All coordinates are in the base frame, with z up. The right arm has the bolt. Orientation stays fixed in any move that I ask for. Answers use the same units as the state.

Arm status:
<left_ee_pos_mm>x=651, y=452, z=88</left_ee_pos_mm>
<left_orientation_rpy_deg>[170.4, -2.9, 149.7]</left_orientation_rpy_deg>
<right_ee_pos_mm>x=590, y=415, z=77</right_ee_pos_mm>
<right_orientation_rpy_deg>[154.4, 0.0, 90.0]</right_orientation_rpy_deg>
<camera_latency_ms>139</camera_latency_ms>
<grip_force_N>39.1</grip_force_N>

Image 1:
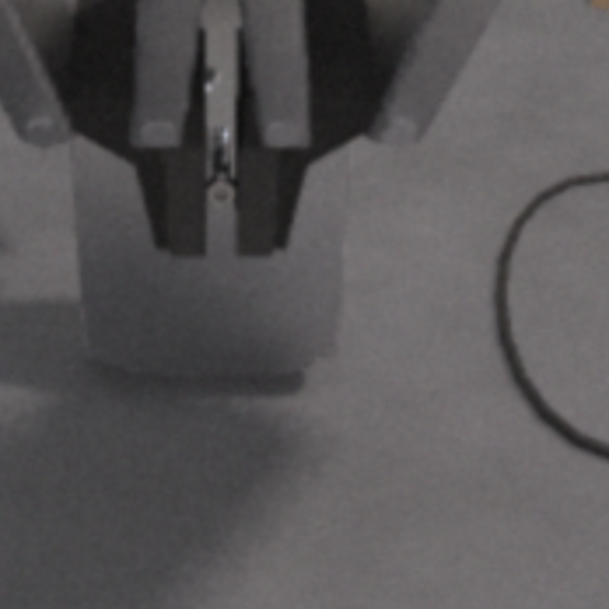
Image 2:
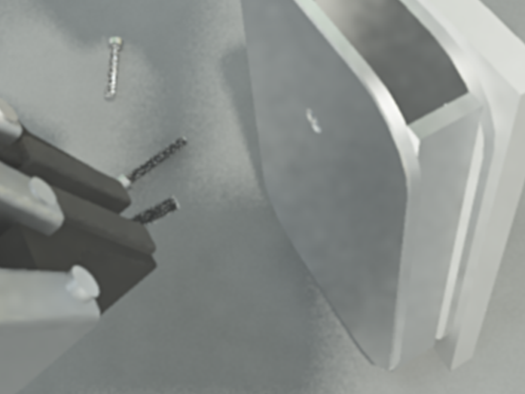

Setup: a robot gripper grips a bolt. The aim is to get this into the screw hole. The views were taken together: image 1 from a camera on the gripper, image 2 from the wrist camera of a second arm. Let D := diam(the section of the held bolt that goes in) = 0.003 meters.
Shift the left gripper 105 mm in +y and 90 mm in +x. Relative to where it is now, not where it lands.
x=90, y=105, z=0
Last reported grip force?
39.1 N
